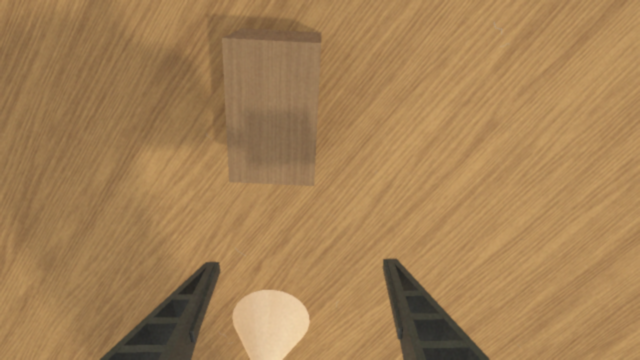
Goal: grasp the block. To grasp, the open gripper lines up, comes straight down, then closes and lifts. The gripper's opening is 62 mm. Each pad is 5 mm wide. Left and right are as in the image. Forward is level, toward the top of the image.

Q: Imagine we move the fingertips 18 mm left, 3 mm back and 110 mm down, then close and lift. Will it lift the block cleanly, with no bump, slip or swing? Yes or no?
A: Yes

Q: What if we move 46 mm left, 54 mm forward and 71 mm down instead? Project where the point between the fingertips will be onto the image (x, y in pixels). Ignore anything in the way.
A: [210, 83]

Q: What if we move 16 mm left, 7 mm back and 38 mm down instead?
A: [271, 229]

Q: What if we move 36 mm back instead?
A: [302, 336]

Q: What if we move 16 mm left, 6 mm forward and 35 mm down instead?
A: [268, 206]

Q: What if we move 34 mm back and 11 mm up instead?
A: [301, 352]

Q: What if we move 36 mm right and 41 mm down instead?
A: [381, 212]

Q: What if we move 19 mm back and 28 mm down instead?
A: [305, 261]
